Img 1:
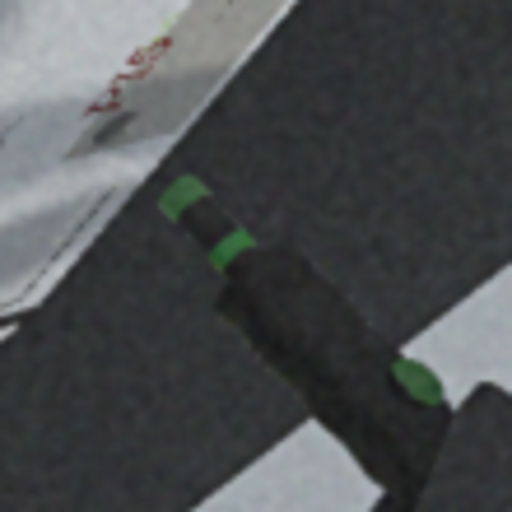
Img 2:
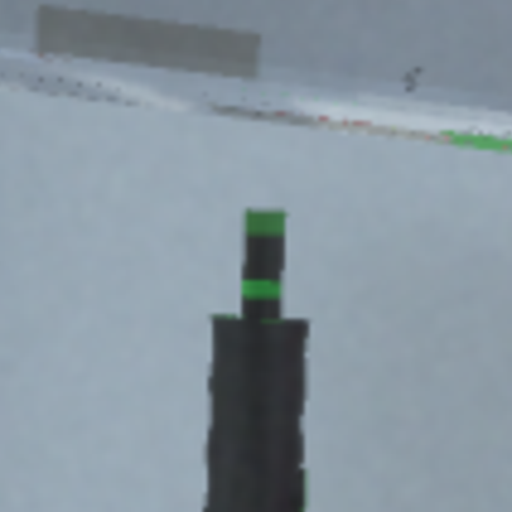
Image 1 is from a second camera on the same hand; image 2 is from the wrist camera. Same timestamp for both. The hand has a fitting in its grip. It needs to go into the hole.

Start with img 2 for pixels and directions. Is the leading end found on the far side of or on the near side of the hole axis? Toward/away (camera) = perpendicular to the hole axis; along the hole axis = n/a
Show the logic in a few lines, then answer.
Img 2: leading end at (265, 210), hole at (244, 111)
Img 1: leading end at (175, 190), hole at (114, 128)
Let g be the gap along the axis, d the offset away from img 2's camera, and s the offset to the right in img 2
s ≈ 2.9 mm
In img 2 it looks 8.8 mm out along the axis: 1.0 g + 0.06 d = 8.8
In img 1 it looks 0.5 mm across the axis (right is positive): 0.51 d + 0.86 s = 0.5
Solving: g = 9.0 mm, d = -3.9 mm
Final answer: near side
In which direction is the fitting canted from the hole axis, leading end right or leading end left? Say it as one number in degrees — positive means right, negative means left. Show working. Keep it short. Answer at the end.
Leading end at (265, 210)
20 mm back along its center line: (256, 422)
If it were straight, that would be at (245, 421)
The difference has a component of 11.5 px right
At about 10.71 px/mm, that's 11.5 / 10.71 = 1.1 mm
Its back end leans asin(1.1 / 20) = 3° that way, so its leading end points left
Final answer: -3
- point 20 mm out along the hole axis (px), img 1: (262, 301)
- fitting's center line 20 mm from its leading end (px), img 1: (334, 360)
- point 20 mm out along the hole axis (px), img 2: (223, 321)
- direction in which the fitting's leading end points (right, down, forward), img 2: [0.06, -0.99, -0.11]
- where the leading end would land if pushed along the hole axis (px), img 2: (275, 112)
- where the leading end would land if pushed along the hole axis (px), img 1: (107, 110)
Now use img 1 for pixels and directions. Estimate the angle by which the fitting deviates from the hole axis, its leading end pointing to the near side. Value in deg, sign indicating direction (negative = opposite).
-2
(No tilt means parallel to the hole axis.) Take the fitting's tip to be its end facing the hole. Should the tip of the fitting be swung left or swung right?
It should be swung right.
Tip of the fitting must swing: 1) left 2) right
2
